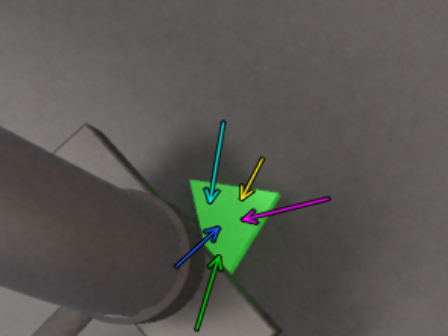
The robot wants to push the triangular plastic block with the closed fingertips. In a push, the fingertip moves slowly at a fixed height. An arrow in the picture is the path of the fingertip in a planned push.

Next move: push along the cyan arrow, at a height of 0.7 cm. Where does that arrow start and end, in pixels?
From (223, 122) to (210, 202)

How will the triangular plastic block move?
It slides, and turns counterclockwise by about 20° (seen from above).
